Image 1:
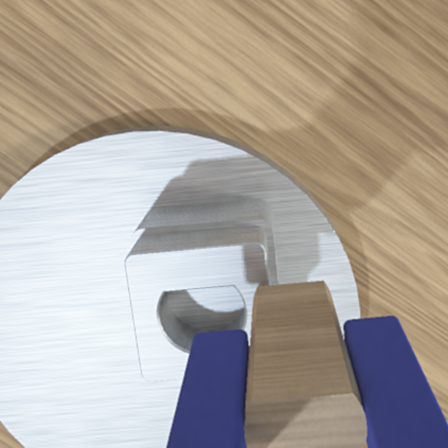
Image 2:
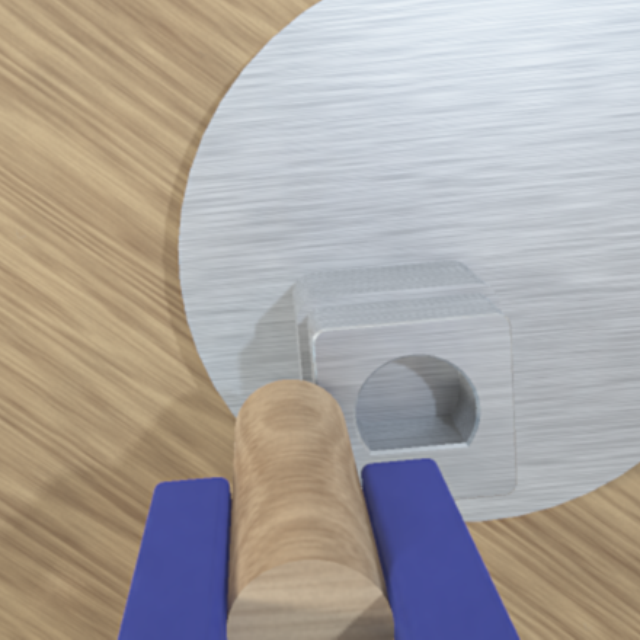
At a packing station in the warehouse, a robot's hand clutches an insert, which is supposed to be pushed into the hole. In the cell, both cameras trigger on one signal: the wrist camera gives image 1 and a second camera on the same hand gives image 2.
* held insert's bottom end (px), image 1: (292, 305)
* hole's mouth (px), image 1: (201, 314)
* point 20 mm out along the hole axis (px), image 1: (190, 361)
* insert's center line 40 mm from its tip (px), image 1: (302, 404)
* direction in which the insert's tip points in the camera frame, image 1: [0.01, -0.12, 0.99]
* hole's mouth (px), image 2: (416, 414)
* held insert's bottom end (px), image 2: (290, 430)
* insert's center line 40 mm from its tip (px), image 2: (306, 591)
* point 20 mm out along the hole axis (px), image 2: (444, 472)
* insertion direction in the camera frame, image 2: [0.01, -0.17, 0.99]
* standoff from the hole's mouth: 0.5 mm
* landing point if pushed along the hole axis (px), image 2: (290, 428)
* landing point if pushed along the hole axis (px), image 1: (292, 304)
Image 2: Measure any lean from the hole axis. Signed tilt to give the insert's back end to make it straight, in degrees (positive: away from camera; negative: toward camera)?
-3.0°
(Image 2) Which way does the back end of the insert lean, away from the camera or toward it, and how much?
Away from the camera, 3.0 degrees.
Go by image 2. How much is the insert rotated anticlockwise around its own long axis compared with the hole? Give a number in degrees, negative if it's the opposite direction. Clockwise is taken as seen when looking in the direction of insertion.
+0.3
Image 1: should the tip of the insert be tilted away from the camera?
no
